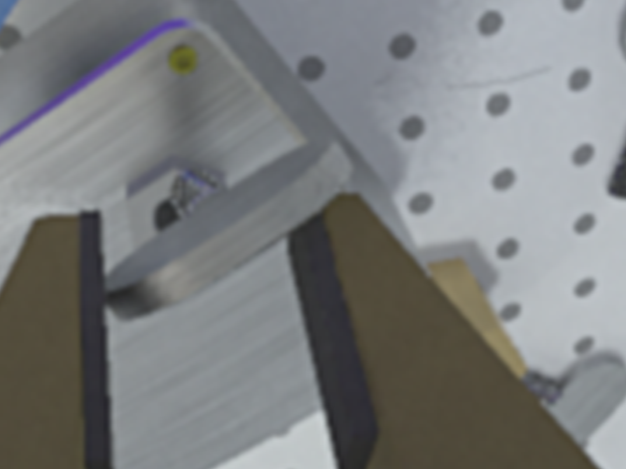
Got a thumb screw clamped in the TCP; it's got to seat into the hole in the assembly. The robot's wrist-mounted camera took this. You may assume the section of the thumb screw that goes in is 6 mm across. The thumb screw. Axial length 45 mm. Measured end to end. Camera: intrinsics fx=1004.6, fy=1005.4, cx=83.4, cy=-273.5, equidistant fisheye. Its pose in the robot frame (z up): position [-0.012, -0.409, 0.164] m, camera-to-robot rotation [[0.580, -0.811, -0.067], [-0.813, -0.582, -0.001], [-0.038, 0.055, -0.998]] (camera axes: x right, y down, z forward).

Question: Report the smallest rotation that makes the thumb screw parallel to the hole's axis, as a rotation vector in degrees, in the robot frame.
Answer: [13, -20, 0]
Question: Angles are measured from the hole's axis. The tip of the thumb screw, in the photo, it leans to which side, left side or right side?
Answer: left
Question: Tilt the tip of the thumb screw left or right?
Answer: Right
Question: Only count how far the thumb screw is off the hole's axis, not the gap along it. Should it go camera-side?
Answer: No.
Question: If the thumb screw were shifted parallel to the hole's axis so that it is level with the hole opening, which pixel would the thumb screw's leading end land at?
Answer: (191, 174)
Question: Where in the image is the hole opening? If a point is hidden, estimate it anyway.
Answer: (179, 218)
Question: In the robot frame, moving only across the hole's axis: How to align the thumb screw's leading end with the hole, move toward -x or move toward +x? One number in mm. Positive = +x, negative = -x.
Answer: -6.4
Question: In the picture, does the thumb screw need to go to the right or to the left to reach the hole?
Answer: It needs to go to the left.
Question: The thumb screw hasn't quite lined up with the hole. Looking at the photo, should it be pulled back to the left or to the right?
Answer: It should be pulled back to the left.
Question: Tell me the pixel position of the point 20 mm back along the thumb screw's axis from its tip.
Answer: (209, 210)
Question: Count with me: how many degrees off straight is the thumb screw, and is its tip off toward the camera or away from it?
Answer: 23 degrees, away from the camera.
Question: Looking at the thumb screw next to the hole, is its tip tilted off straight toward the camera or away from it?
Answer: Its tip is tilted off away from the camera.
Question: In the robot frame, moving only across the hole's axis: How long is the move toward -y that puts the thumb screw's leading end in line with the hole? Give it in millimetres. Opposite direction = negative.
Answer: 3.1
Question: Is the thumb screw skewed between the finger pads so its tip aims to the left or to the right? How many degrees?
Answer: 0°
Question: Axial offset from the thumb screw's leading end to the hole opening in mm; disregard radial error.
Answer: 4.6 mm
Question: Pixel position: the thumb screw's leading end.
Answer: (193, 191)
